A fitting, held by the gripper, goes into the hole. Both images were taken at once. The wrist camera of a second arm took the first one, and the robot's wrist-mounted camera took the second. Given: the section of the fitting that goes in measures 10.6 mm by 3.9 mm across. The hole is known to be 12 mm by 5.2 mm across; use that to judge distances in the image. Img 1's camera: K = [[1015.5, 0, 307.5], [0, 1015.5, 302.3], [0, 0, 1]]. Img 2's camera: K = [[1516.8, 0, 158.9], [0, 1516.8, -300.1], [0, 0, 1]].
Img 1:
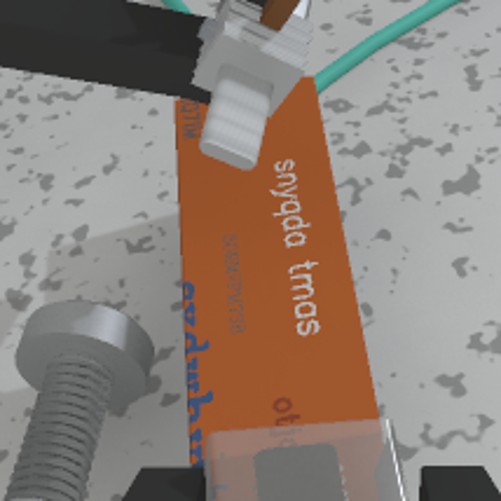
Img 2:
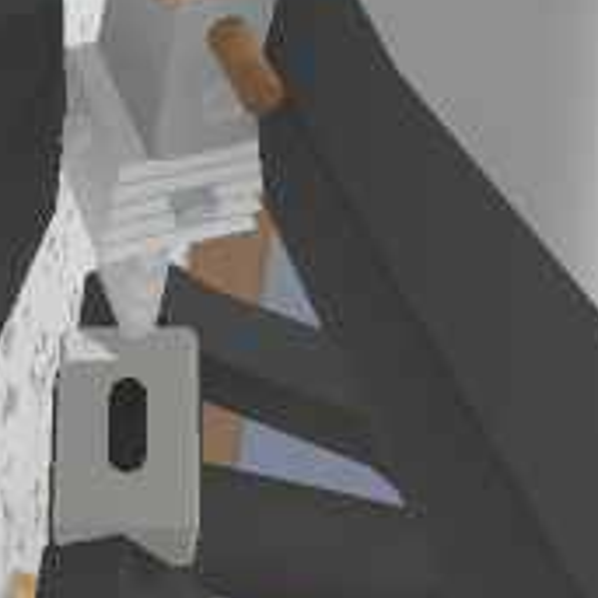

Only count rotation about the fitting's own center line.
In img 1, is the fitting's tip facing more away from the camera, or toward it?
Toward

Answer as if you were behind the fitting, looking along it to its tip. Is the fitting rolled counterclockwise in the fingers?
Yes
